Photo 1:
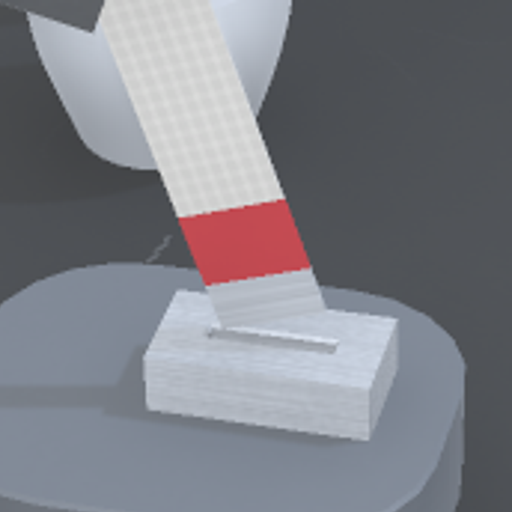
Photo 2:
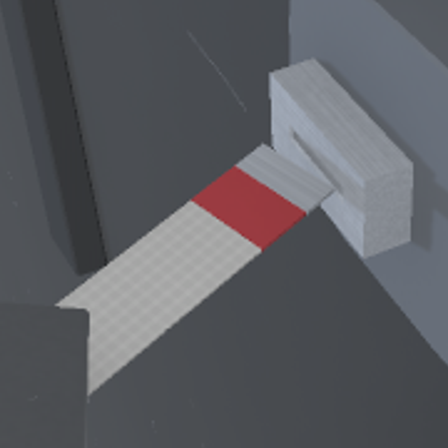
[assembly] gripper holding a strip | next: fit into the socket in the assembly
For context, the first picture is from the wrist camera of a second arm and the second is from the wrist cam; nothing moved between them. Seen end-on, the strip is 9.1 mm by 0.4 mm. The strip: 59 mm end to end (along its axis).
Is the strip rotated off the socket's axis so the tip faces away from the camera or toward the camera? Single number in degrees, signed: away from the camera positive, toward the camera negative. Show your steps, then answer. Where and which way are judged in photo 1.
If it were straight, the strip would be seen about 55° from end-on
It's seen about 65° from end-on
Its back end leans 65 - 55 = 10° away from the camera, so its tip points toward the camera
=> -10
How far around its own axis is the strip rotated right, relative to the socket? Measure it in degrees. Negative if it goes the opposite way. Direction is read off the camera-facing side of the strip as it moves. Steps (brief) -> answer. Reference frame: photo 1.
Across its tip, its midline runs from (223, 328) to (326, 312)
Matched to the socket, that would run from (222, 329) to (327, 310)
So it's rolled about 3° left
=> -3
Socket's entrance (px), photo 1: (271, 338)
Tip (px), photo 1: (274, 320)
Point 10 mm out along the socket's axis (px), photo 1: (268, 229)
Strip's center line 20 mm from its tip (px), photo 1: (184, 89)
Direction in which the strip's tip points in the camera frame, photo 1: [0.34, 0.76, 0.55]
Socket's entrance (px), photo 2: (314, 162)
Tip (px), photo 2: (298, 167)
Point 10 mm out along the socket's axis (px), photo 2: (220, 195)
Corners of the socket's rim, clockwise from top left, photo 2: (289, 127), (341, 188), (341, 199), (290, 138)
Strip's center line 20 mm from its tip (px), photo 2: (147, 288)
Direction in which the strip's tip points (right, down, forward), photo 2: [0.73, -0.48, 0.48]
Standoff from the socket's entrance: 1.7 mm
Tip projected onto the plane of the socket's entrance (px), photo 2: (313, 161)
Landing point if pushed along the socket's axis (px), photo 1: (274, 337)
